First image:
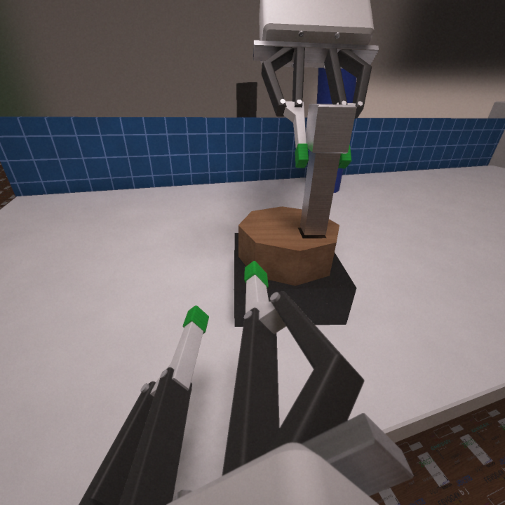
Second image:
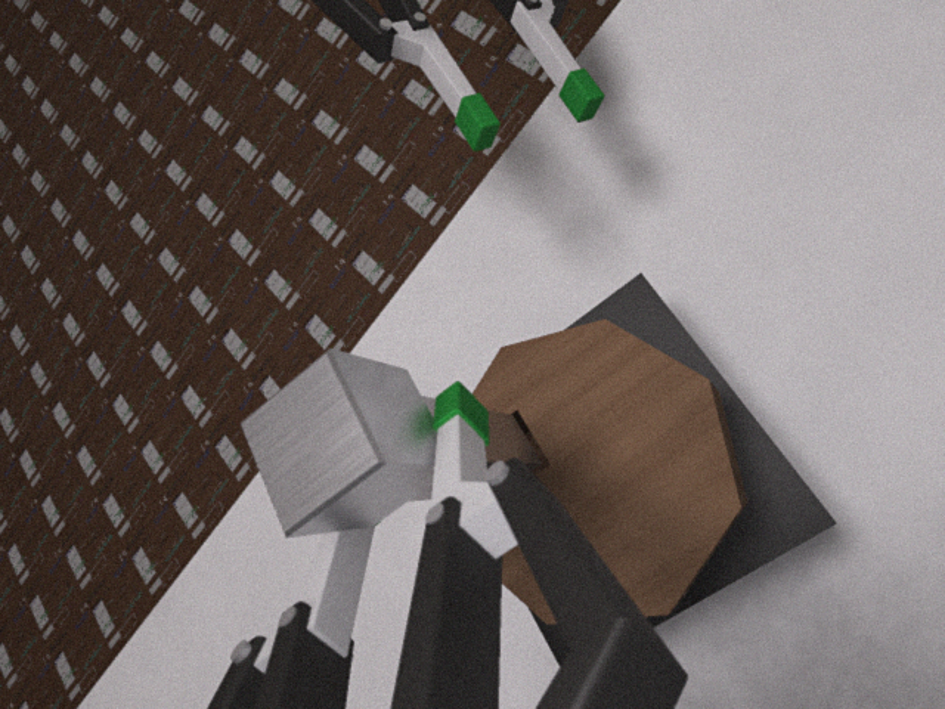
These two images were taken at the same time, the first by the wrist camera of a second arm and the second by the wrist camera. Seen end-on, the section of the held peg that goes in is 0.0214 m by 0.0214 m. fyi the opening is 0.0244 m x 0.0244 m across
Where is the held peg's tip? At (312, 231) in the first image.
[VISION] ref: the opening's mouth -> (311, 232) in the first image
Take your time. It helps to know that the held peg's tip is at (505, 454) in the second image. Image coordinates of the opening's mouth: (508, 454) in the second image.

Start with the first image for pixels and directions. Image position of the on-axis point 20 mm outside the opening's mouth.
(314, 214)
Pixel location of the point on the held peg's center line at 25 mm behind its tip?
(315, 208)
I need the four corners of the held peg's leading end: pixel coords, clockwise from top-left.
(301, 227), (319, 227), (324, 235), (305, 235)
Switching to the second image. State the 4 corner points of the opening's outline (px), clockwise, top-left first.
(468, 444), (517, 409), (550, 464), (499, 499)
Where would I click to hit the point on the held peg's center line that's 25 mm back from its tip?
(477, 452)
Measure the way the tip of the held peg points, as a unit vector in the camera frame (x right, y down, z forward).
[0.43, 0.18, 0.88]
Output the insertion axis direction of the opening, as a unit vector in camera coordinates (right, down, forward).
[0.43, 0.18, 0.88]
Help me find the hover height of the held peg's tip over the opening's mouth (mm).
1.7
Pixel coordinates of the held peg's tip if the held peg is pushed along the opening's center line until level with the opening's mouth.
(507, 454)
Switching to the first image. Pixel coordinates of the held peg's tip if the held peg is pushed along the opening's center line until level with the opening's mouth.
(312, 232)
